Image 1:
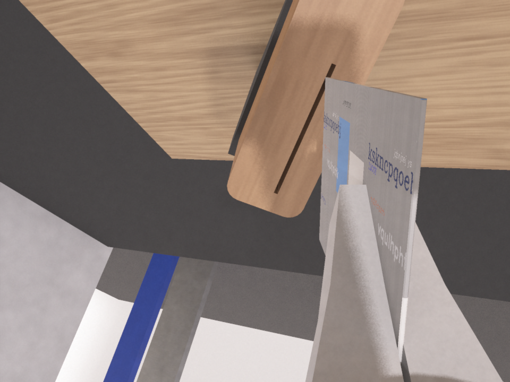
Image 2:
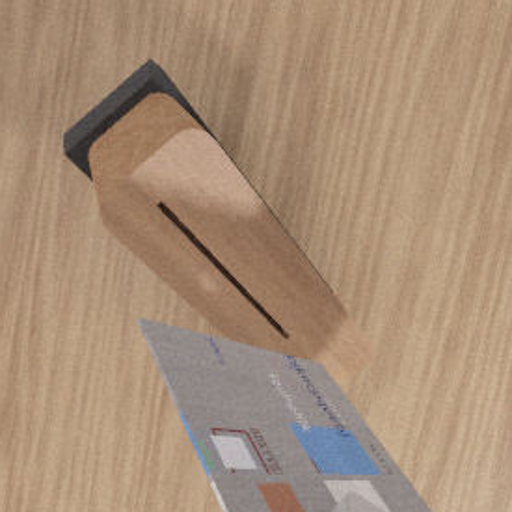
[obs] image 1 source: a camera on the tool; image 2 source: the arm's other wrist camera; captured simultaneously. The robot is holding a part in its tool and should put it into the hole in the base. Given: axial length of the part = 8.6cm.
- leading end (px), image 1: x=323, y=161
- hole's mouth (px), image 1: x=302, y=133
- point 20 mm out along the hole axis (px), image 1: x=304, y=152
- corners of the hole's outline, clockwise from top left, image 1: x=331, y=65, x=335, y=66, x=278, y=192, x=274, y=191
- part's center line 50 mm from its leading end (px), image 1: x=356, y=207
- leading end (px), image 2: x=244, y=345
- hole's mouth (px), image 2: x=232, y=279
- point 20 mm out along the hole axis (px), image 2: x=253, y=315
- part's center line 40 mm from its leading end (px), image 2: x=325, y=473
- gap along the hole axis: 25.6 mm
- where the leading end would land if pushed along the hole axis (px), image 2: x=218, y=296
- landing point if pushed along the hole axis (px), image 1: x=318, y=136
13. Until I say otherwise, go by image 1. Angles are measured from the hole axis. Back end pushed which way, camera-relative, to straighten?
Away from the camera.
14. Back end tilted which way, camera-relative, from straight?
Toward the camera.
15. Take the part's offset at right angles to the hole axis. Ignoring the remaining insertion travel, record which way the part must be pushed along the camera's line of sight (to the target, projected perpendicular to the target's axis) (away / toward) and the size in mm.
Toward, 2.1 mm
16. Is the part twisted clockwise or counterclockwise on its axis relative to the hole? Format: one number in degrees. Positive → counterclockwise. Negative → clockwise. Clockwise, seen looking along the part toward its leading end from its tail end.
21
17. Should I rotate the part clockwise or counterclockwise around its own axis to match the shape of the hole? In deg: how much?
clockwise, 21 degrees
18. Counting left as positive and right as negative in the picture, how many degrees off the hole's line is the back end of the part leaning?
-6°
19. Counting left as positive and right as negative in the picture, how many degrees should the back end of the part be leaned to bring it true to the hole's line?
6°
